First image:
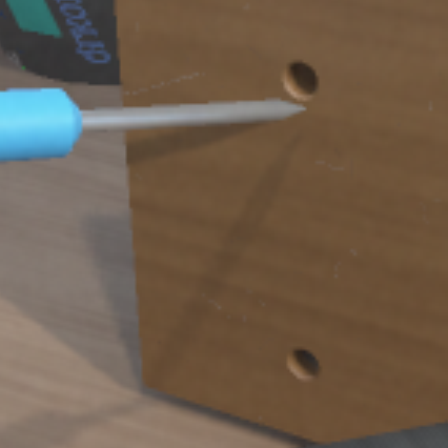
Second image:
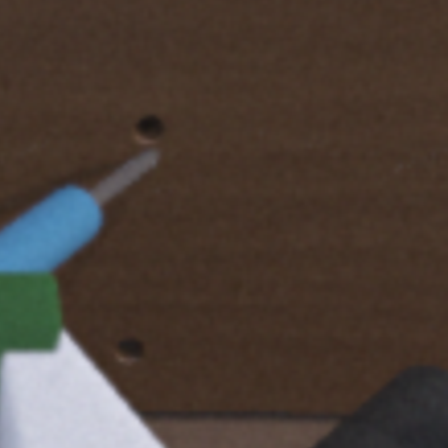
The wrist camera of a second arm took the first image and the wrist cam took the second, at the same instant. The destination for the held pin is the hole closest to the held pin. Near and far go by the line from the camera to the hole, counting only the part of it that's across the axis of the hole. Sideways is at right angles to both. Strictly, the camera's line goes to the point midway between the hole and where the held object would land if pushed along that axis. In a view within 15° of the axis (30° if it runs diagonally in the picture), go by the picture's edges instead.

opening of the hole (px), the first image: (300, 80)
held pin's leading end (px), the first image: (304, 108)
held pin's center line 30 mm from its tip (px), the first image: (45, 124)
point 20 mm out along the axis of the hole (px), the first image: (203, 160)
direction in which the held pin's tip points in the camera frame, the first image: [0.84, -0.10, 0.54]
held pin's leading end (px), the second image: (157, 150)
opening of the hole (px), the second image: (149, 130)
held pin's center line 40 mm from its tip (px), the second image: (32, 246)
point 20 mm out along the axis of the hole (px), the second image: (173, 215)
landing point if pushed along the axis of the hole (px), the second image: (156, 146)
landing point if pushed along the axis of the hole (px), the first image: (309, 104)
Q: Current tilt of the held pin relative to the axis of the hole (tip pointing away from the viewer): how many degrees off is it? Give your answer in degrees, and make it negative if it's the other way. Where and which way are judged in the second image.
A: 22
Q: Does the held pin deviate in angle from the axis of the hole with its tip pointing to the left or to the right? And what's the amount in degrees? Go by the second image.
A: right, 23 deg
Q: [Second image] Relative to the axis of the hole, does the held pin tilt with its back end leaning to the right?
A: no
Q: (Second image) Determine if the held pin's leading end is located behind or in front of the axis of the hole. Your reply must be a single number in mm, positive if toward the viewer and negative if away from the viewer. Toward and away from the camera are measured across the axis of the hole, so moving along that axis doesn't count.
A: -2.7
